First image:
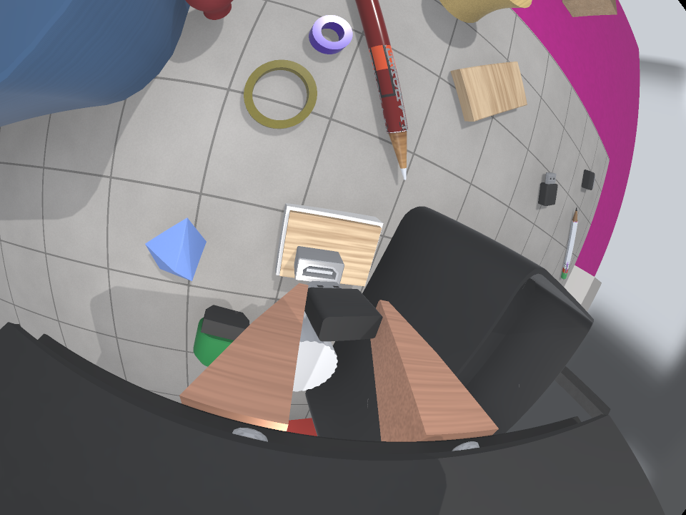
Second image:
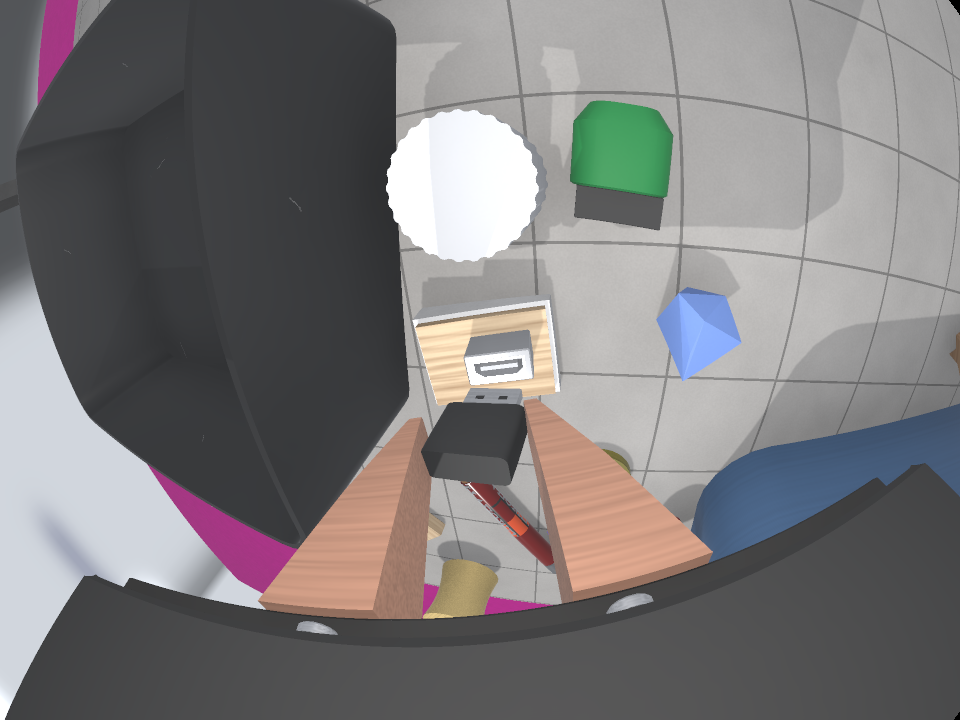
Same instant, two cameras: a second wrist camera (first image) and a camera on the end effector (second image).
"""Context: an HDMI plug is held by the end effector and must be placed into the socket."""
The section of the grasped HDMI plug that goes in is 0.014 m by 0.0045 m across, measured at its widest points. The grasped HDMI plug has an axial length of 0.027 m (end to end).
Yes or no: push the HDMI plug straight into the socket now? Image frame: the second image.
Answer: No. Swing the HDMI plug's rear end 10 degrees right and 6 degrees to the near side, pivoting on its tip. Move the HDMI plug 1 mm left and 1 mm to the near side. Then push it straight in.
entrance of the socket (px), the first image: [319, 272]
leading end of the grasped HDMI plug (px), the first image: [323, 286]
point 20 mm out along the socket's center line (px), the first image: [326, 297]
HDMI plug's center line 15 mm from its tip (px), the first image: [337, 307]
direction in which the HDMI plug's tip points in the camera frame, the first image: [-0.36, -0.38, 0.85]
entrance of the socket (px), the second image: [498, 368]
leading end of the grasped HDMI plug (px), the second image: [497, 394]
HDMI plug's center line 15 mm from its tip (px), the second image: [480, 432]
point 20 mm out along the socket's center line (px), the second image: [492, 406]
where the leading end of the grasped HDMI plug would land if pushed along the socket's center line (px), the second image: [500, 370]
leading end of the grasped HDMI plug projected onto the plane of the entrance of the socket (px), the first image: [319, 270]
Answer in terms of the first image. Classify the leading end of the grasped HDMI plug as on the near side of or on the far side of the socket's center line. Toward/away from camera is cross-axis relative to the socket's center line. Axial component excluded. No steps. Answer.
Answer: near side
